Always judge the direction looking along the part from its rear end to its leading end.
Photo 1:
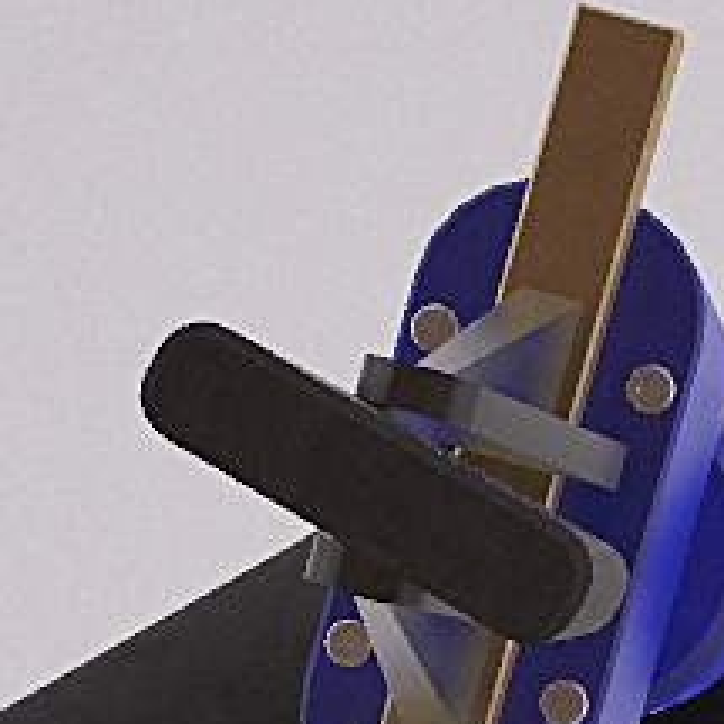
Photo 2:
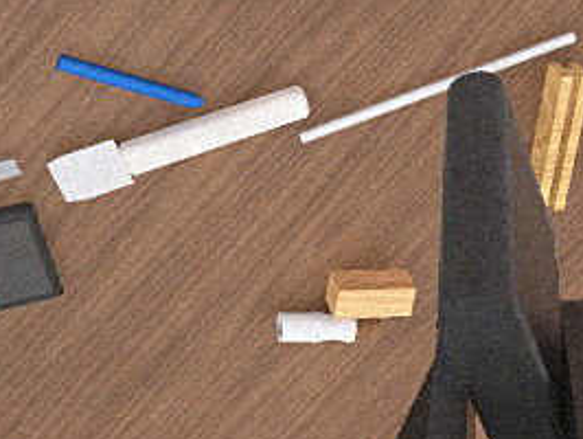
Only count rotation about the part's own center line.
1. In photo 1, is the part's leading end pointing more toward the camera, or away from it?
toward
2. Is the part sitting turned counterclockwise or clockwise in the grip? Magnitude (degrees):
counterclockwise, 15°
